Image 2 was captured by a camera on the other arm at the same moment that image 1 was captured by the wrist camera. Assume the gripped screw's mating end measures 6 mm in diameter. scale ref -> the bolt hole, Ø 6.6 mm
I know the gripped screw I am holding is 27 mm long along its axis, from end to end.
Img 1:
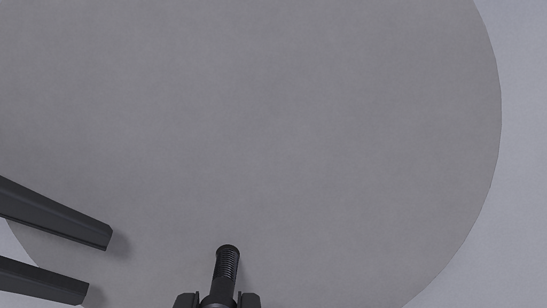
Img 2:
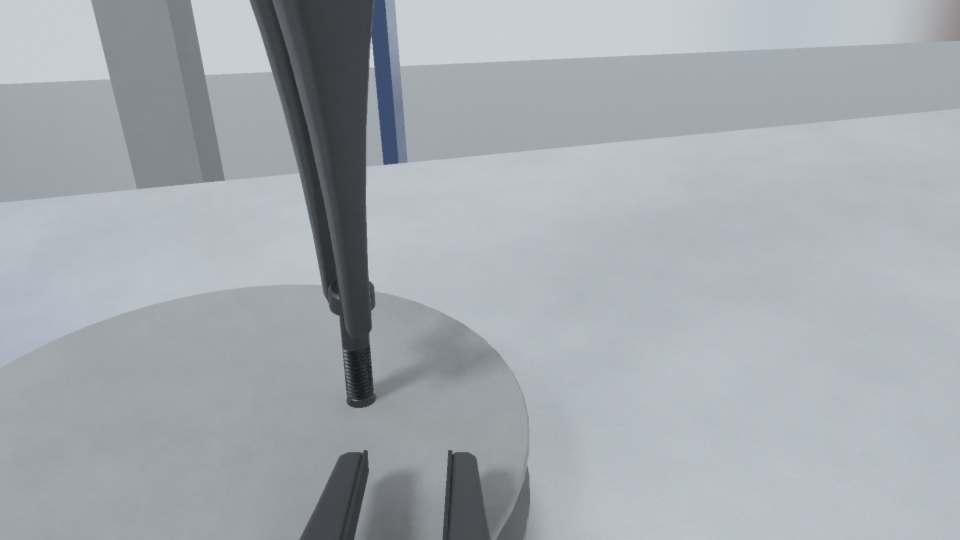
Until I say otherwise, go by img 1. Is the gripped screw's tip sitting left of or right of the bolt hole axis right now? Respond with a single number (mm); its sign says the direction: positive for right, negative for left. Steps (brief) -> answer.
Tip at [228, 257], bolt hole at [227, 254]
Gap along the axis ≈ 1.3 mm
Pushed straight in, it lands at [228, 254]
Its miss has a component of 0.5 px right
Scale that way ≈ 3.71 px/mm
Offset = 0.5 / 3.71 = 0.1 mm
Final answer: +0.1
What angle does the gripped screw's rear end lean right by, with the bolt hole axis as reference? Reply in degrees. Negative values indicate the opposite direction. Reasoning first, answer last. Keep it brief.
Tip at [228, 257]
20 mm back along its center line: [219, 303]
If it were straight, that would be at [223, 301]
The difference has a component of 3.3 px left
At about 4.23 px/mm, that's 3.3 / 4.23 = 0.8 mm
Its rear end leans asin(0.8 / 20) = 2° that way, so its tip points right
Final answer: -2
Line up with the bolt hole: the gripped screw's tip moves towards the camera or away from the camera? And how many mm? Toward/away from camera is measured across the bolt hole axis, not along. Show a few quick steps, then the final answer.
Img 1: tip at [228, 257], bolt hole at [227, 254]
Img 2: tip at [360, 394], bolt hole at [361, 399]
Let g be the gap along the axis, d the offset away from img 1's camera, and s the offset to the right in img 1
s ≈ 0.1 mm
In img 1 it looks 0.6 mm out along the axis: 0.52 g + 0.86 d = 0.6
In img 2 it looks 1.1 mm out along the axis: 0.82 g + 0.07 d + 0.57 s = 1.1
Solving: g = 1.3 mm, d = -0.1 mm
Final answer: away, 0.1 mm
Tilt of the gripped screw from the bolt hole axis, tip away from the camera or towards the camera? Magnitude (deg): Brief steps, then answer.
If it were straight, the gripped screw would be seen about 31° from end-on
It's seen about 33° from end-on
Its rear end leans 33 - 31 = 2° away from the camera, so its tip points towards the camera
Final answer: towards, 2°
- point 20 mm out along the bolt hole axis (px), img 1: [223, 298]
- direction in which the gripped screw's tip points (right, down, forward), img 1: [0.03, -0.38, 0.92]
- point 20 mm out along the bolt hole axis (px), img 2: [351, 319]
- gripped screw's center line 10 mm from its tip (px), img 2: [357, 356]
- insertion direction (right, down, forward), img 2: [0.03, 0.89, 0.45]
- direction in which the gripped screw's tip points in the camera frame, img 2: [0.00, 0.88, 0.47]
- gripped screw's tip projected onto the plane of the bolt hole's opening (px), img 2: [360, 398]
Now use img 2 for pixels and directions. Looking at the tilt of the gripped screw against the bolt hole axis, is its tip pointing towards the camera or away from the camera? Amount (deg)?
away, 2°
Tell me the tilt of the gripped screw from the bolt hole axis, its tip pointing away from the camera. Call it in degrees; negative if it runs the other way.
+2
